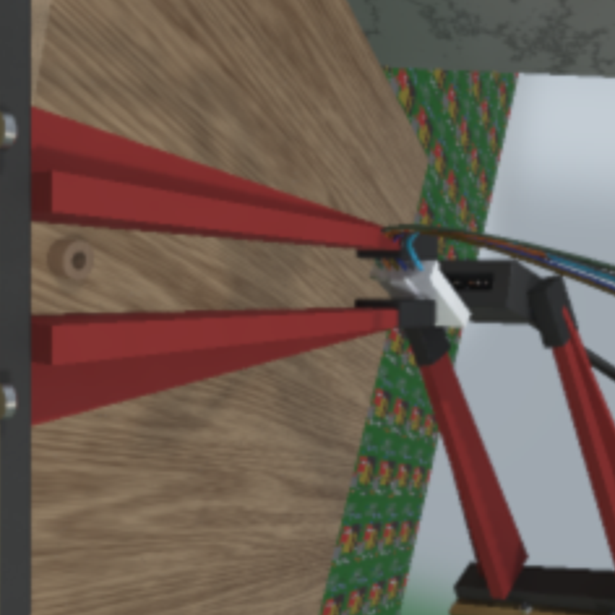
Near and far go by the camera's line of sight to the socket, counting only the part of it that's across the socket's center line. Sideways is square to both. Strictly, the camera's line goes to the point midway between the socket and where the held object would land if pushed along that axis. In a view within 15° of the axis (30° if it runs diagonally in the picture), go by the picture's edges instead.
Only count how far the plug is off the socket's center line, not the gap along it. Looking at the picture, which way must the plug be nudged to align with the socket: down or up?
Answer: Up

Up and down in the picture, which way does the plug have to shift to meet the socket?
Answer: Up

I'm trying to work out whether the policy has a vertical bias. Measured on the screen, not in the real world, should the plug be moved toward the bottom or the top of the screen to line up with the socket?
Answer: Top

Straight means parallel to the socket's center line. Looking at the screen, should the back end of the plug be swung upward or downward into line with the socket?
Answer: downward

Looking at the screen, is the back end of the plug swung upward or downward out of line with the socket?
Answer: upward
